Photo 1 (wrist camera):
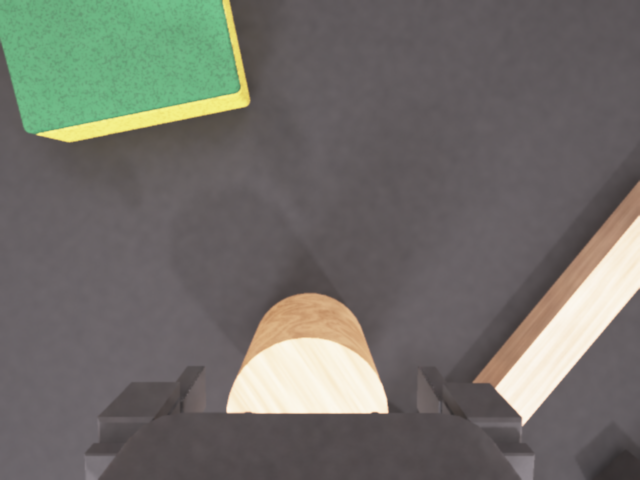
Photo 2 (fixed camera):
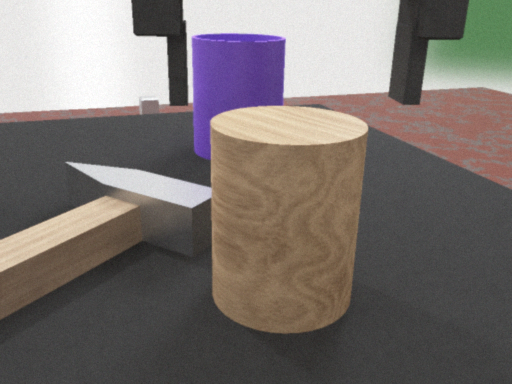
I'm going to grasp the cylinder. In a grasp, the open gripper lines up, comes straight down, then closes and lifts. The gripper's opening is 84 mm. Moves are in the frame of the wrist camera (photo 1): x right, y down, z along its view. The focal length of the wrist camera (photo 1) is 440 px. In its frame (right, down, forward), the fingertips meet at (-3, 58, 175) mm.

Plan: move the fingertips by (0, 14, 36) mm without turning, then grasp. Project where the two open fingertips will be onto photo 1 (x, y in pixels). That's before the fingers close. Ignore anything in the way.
(226, 390) and (401, 391)

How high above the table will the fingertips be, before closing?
66 mm

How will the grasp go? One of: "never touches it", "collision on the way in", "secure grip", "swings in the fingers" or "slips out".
secure grip
